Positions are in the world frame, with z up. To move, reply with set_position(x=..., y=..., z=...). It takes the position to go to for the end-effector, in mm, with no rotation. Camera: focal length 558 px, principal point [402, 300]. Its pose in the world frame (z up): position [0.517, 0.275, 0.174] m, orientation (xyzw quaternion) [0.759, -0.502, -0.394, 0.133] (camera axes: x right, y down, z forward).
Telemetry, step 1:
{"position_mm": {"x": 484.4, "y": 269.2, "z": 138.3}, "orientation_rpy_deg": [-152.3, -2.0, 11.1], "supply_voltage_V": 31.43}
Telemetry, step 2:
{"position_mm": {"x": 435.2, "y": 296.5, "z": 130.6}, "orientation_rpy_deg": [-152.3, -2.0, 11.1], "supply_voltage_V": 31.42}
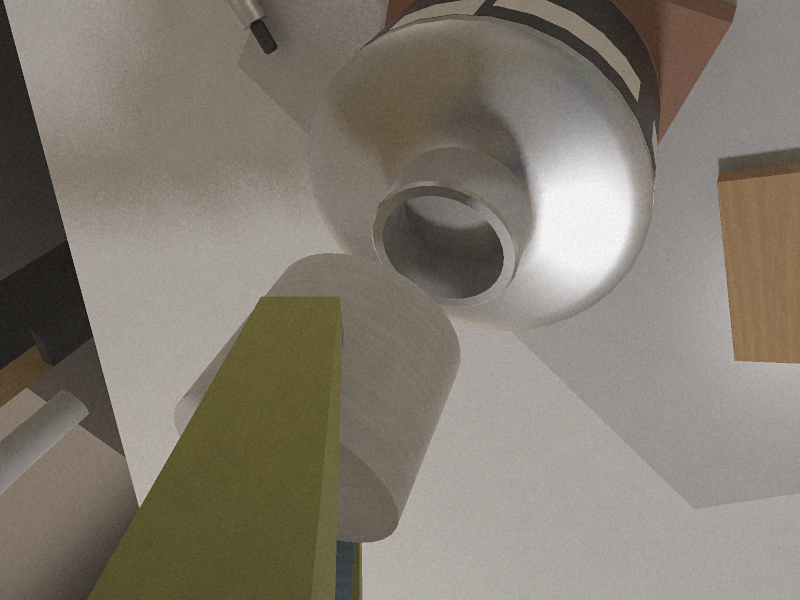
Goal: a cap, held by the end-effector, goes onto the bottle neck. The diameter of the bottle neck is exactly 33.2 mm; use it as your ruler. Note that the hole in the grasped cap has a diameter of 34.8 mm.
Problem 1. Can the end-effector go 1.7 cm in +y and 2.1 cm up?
set_position(x=435.2, y=313.5, z=151.6)

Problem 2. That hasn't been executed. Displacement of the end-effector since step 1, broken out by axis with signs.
{"x": -49.2, "y": 27.3, "z": -7.7}

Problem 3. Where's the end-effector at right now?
{"x": 435.2, "y": 296.5, "z": 130.6}
